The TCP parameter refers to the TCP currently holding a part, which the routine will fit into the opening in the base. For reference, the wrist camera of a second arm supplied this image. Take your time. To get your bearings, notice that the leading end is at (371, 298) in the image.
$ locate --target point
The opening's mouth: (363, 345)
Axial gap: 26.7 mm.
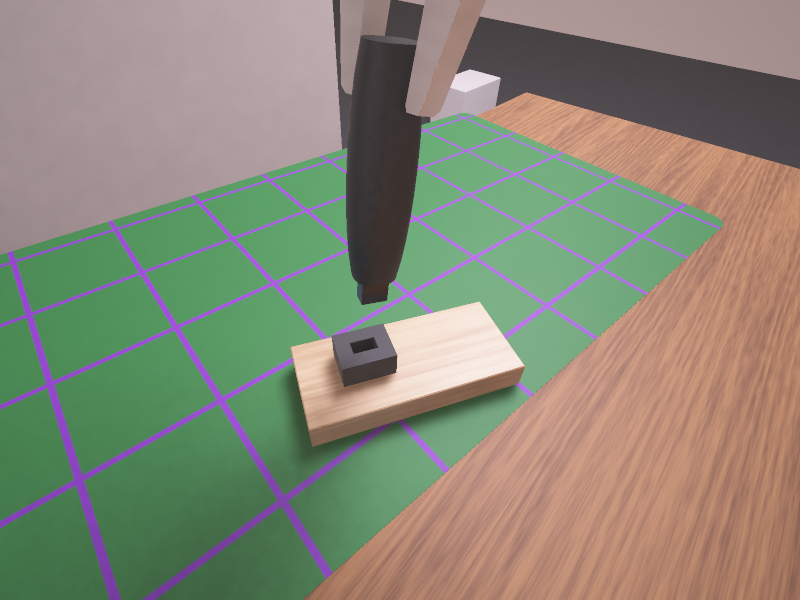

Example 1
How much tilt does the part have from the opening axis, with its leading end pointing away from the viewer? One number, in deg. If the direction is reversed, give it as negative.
-6.0

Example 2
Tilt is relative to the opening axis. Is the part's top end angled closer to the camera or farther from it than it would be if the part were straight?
It's angled farther from the camera.

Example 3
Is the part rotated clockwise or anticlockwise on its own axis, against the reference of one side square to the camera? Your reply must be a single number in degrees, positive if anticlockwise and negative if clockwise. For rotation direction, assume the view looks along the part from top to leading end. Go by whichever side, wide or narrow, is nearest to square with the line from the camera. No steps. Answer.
22.3

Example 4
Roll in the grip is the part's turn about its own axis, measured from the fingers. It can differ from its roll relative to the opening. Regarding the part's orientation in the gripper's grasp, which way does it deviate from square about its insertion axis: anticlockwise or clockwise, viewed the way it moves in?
Clockwise

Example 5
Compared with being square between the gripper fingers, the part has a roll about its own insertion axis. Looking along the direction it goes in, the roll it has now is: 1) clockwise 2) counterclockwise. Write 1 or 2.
1

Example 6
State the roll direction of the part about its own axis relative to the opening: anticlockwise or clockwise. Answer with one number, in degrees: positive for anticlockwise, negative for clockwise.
2.3

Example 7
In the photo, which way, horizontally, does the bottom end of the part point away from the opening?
Left

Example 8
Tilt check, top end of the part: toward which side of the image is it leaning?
Right

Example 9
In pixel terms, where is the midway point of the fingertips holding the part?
(388, 104)

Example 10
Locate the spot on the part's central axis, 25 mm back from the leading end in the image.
(376, 242)

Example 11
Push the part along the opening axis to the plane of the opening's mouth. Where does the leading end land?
(372, 343)
